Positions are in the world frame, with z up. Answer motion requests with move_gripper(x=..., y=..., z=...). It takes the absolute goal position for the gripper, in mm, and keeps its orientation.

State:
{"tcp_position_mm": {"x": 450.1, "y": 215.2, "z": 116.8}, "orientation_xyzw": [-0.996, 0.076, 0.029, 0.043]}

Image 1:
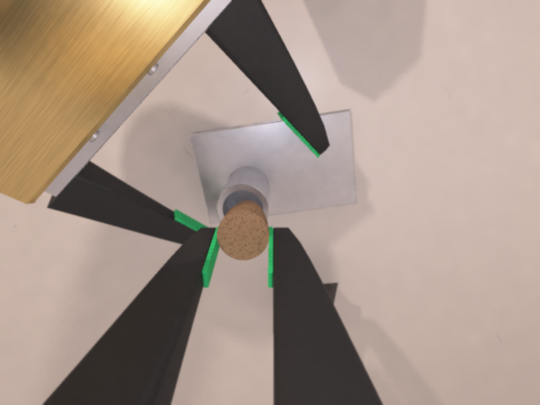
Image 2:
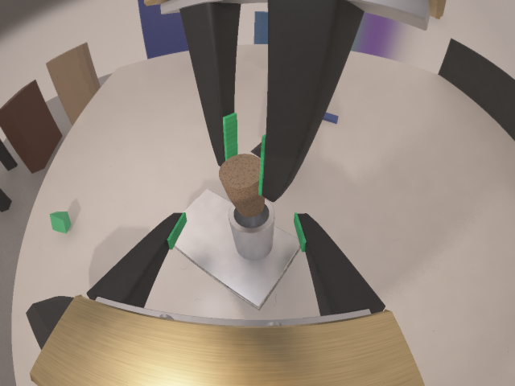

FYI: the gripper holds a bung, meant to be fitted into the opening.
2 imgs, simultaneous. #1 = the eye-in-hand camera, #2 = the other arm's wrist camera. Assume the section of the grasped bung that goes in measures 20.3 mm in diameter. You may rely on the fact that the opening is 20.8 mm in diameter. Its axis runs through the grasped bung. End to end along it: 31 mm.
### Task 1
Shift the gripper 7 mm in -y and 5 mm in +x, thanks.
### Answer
move_gripper(x=455.1, y=208.2, z=116.8)
